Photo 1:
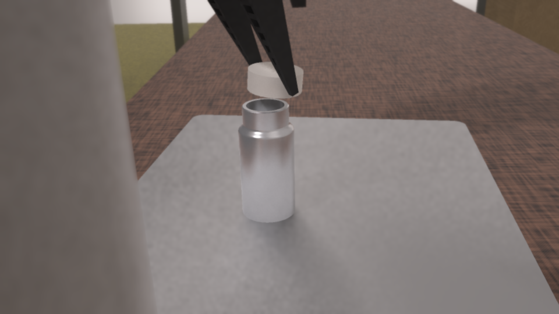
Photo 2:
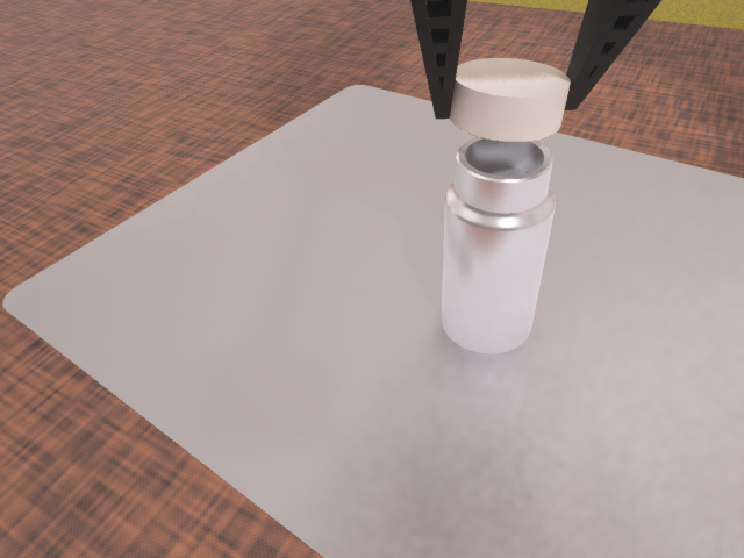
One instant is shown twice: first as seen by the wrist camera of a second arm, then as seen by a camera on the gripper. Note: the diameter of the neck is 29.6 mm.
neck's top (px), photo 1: (265, 105)
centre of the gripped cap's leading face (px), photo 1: (274, 89)
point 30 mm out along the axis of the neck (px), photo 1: (263, 57)
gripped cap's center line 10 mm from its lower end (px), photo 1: (275, 74)
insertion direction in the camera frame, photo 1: [0.02, 0.92, 0.40]
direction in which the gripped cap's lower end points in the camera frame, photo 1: [-0.06, 0.90, 0.43]
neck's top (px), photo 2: (504, 155)
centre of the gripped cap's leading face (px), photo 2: (503, 118)
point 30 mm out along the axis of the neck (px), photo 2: (515, 58)
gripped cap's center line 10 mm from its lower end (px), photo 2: (509, 86)
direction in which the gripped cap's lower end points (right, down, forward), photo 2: [-0.01, 0.78, 0.63]
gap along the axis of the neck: 8.9 mm
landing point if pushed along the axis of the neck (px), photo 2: (501, 144)
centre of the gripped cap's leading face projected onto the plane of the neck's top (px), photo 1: (274, 103)
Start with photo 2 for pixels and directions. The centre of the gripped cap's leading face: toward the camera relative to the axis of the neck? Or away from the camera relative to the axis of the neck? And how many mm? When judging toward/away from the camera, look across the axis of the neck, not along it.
away, 6.6 mm
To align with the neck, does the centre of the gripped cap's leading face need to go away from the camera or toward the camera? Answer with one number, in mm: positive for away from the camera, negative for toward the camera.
-6.6
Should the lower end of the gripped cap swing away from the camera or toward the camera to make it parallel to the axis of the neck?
away
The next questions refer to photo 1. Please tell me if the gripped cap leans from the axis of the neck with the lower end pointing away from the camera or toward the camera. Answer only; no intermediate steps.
away
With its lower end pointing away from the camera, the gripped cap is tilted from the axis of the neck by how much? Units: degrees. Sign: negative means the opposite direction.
1.8
